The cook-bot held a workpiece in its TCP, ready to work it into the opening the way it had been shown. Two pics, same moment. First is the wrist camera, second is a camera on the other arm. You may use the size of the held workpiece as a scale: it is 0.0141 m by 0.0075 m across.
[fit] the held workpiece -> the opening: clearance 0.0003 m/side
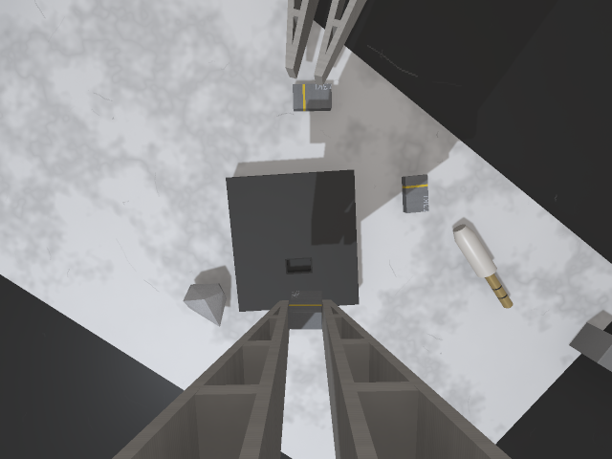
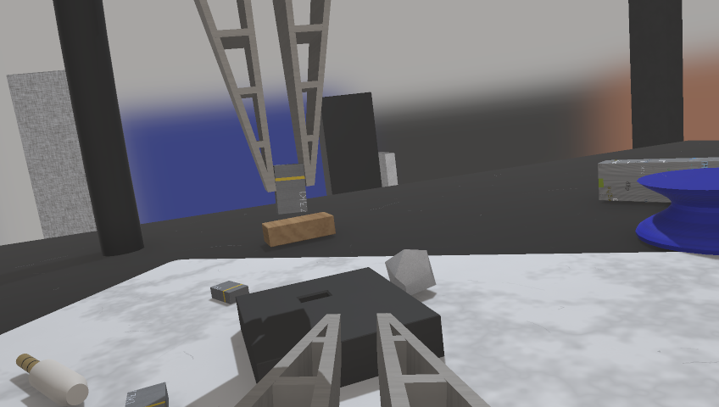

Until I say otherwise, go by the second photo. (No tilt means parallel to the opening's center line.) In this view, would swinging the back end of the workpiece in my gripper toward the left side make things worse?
No

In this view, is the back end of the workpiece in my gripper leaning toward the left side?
No

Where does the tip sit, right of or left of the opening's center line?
left

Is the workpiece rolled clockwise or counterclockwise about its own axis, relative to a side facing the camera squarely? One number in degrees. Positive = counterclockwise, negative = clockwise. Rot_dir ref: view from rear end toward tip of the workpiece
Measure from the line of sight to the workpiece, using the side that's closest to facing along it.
8.2

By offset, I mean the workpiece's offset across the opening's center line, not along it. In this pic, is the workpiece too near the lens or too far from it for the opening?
Too far

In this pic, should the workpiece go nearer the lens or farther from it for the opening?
Nearer
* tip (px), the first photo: (307, 297)
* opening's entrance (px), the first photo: (299, 266)
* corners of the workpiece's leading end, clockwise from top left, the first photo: (292, 290), (322, 290), (322, 305), (293, 305)
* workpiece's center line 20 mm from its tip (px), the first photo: (305, 317)
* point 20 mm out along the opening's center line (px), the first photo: (298, 275)
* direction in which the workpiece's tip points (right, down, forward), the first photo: [0.05, -0.19, 0.98]
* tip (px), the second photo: (291, 212)
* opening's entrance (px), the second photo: (314, 296)
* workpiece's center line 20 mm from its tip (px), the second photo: (288, 171)
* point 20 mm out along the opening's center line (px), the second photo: (308, 257)
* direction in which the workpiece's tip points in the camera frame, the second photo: [0.07, 0.99, 0.12]
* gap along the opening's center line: 43.4 mm
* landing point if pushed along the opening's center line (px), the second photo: (304, 296)
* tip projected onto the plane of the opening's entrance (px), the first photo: (306, 271)

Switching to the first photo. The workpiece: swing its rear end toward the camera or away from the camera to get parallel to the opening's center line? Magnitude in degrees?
toward, 1.7°
